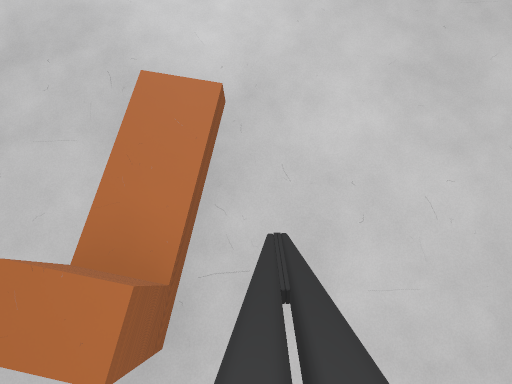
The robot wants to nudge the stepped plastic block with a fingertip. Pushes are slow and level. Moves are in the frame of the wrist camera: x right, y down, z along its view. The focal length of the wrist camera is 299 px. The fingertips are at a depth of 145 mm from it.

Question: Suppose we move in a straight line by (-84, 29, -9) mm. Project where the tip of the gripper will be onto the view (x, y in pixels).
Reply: (95, 305)

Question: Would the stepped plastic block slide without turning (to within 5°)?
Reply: No
